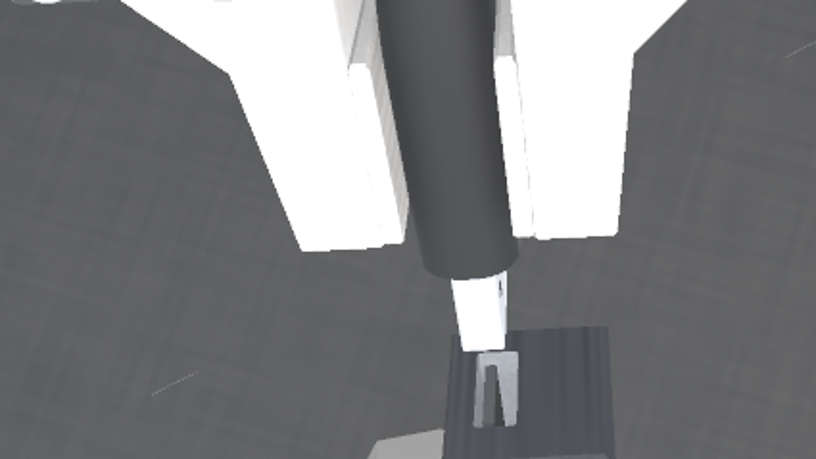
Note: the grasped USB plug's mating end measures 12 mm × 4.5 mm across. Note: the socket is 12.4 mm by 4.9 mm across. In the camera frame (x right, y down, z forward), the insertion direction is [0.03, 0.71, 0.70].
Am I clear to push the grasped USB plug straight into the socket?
Yes. It's lined up and straight, so guide it straight in.
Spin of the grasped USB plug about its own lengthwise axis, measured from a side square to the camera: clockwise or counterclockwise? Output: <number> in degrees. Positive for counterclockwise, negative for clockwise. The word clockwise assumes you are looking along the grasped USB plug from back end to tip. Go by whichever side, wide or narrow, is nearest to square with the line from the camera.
-7
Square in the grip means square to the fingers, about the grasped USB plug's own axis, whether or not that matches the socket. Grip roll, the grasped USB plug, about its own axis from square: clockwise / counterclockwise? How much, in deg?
0°
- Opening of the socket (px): (496, 388)
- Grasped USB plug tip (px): (485, 314)
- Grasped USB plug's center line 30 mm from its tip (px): (450, 69)
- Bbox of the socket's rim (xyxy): [473, 351, 518, 427]
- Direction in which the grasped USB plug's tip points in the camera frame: [0.03, 0.71, 0.70]
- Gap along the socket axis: 0.0113 m
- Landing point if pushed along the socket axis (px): (496, 388)
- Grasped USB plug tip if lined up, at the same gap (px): (485, 314)
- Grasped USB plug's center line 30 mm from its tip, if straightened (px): (450, 69)
